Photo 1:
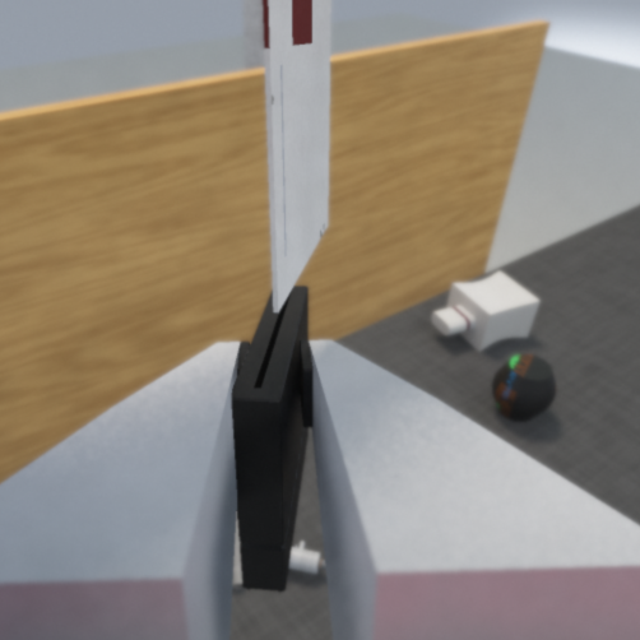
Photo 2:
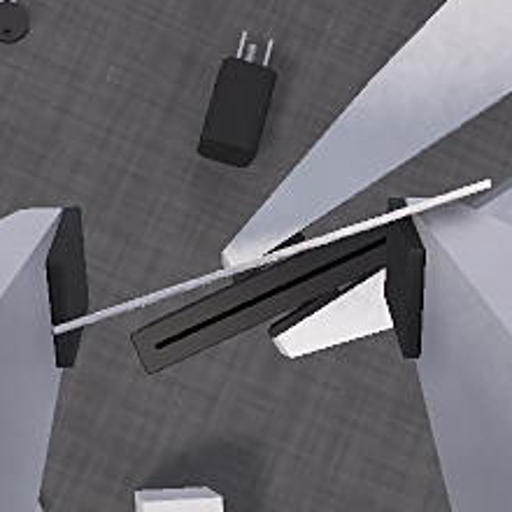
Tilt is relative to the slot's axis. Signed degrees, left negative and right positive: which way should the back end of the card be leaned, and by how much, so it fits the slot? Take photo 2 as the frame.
-2.2°

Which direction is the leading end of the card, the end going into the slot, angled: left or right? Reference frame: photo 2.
left

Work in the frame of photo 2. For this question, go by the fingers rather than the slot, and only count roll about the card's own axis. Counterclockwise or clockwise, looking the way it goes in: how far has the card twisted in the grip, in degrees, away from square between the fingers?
counterclockwise, 17.2 degrees

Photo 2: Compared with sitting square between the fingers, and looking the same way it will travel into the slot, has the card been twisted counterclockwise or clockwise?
counterclockwise

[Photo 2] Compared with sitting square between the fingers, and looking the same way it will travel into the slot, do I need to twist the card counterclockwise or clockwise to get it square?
clockwise

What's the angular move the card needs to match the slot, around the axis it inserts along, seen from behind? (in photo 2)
6.3 degrees counterclockwise

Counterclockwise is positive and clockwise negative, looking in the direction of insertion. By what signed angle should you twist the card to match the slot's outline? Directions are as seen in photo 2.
+6.3°

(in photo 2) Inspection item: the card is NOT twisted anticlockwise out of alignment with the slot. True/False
True

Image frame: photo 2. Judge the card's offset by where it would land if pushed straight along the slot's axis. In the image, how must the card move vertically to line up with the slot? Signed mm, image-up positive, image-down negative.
-6 mm

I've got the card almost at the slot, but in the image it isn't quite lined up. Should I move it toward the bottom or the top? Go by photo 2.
bottom

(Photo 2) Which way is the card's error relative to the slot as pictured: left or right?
Left

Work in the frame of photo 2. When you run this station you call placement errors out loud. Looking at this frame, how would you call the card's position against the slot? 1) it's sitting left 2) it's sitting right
1

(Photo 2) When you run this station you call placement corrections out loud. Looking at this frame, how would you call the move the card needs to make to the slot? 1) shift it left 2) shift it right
2
